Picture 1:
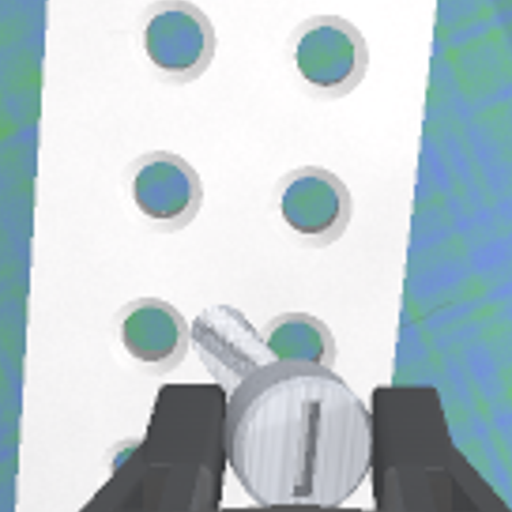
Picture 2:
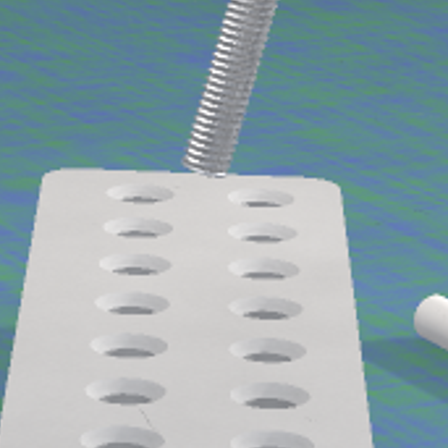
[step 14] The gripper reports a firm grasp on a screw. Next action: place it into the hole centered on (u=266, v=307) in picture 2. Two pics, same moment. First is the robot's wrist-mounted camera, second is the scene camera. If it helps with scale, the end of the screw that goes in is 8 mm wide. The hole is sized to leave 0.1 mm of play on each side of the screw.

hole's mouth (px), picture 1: (295, 351)
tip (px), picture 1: (218, 332)
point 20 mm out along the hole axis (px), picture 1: (294, 391)
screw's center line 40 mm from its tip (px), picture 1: (287, 423)
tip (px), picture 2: (204, 169)
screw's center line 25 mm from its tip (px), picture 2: (246, 24)
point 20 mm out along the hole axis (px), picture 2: (271, 189)
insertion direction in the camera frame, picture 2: [-0.07, 0.96, 0.28]
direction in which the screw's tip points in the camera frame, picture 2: [-0.30, 0.93, 0.22]
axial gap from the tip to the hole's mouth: 20.7 mm
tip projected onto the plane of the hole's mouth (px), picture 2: (199, 291)
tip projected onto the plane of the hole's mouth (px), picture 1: (226, 295)
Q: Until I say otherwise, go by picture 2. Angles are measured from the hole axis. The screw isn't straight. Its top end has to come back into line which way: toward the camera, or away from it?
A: toward
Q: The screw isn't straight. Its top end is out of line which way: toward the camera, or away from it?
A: away
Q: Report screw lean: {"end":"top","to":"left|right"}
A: {"end":"top","to":"right"}
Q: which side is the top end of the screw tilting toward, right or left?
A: right
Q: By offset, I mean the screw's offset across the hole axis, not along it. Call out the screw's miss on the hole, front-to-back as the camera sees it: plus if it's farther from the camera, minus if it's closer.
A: +7.2 mm
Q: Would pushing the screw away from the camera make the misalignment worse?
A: Yes
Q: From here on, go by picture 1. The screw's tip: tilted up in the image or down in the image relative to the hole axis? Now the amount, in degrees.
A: 0 degrees
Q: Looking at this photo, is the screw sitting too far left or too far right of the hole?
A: It's sitting too far left.
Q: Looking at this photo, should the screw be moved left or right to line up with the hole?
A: It should be moved right.
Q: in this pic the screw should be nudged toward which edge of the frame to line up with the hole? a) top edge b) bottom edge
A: b
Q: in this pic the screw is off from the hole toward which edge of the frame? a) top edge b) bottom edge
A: a
